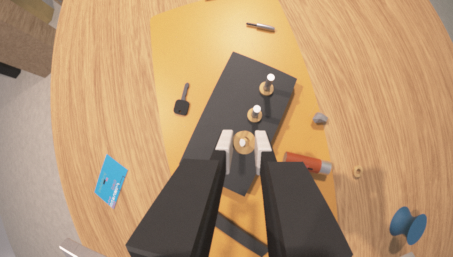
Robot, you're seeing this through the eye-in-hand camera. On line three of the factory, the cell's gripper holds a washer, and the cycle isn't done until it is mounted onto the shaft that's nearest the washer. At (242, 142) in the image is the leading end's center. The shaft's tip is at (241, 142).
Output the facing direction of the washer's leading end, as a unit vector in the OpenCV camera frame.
[-0.23, 0.08, 0.97]

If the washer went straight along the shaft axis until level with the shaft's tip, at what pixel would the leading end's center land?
(243, 142)

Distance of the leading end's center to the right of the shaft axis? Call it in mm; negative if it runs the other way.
2

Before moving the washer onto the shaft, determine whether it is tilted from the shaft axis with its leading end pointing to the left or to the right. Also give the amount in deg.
Hard to tell from this view: somewhere between 39° left and 6° right. A closer look or another angle would help.

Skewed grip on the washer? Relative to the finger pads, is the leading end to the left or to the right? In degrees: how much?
Hard to tell from this view: probably between 48° left and 12° left. I'd look again from closer, or from another side.

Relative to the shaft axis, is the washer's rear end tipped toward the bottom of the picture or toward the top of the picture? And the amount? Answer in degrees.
Unclear from this view: somewhere between 15° up and 30° down. A closer look or another angle would help.

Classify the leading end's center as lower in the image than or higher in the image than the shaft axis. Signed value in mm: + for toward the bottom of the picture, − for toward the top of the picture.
0

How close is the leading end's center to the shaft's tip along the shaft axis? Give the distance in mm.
Can't tell exactly from nearly end-on: about 25 to 46 mm. A side view would settle it.
